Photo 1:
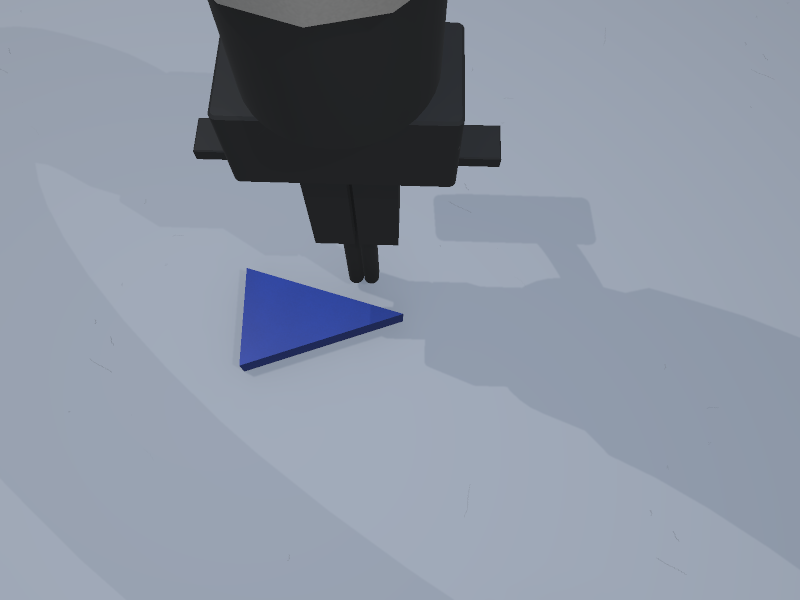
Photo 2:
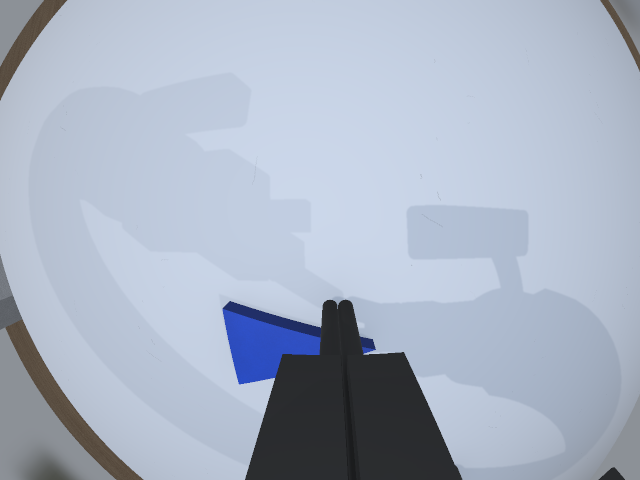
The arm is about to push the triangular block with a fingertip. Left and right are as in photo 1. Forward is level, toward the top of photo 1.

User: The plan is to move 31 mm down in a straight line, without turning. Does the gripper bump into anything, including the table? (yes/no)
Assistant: yes
